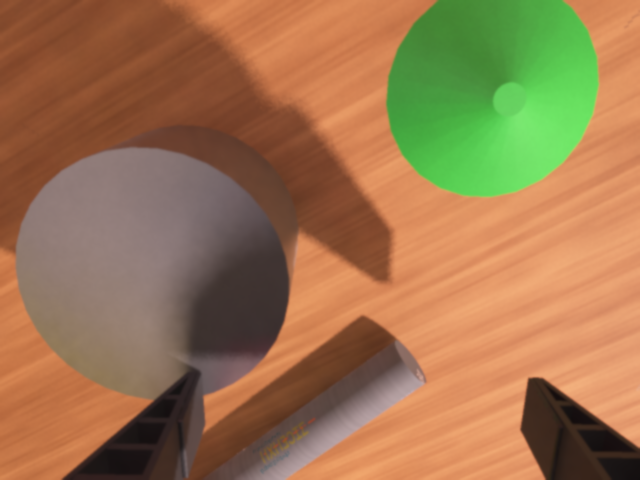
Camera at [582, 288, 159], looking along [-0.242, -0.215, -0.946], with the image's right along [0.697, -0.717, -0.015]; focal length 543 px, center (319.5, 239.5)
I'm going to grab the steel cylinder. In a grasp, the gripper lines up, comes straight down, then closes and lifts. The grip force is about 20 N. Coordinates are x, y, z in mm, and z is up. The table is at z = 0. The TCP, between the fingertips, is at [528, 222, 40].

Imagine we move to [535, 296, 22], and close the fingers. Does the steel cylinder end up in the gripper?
No.

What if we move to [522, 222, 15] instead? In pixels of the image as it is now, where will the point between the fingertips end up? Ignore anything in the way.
[345, 364]

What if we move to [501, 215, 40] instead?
[309, 476]

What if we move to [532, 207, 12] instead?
[400, 367]

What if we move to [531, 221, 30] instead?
[372, 373]
